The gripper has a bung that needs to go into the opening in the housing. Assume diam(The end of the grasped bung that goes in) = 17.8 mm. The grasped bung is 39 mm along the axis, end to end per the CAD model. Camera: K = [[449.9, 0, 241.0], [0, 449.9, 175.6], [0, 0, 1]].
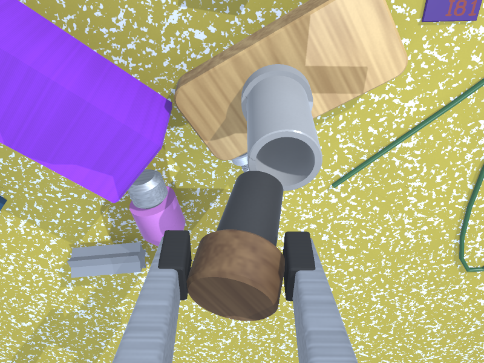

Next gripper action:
Tilt the bung's rear end 14° to the right and 11° nearer to the camera, pivoting on its tip. Move the bung 8.8 mm to the right and 6.2 mm nearer to the camera. Then guide it straight in.
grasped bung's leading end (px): [259, 187]
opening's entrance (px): [285, 162]
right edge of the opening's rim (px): [315, 159]
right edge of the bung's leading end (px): [283, 189]
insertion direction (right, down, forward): [0.00, -0.59, 0.80]
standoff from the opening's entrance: 3.7 mm
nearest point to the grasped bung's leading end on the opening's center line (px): [286, 169]
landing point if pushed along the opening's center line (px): [258, 180]
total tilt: 17°
